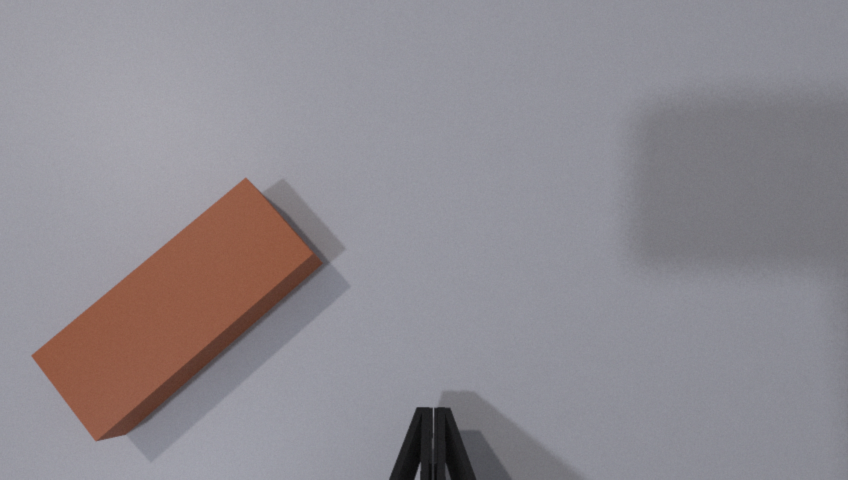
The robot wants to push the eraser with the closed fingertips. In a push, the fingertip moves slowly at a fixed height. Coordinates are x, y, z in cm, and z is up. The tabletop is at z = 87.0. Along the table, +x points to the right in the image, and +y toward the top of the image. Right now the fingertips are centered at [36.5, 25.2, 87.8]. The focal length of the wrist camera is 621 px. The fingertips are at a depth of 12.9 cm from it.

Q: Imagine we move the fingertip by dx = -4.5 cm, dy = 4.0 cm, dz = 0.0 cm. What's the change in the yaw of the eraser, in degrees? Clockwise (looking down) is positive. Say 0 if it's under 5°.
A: -31
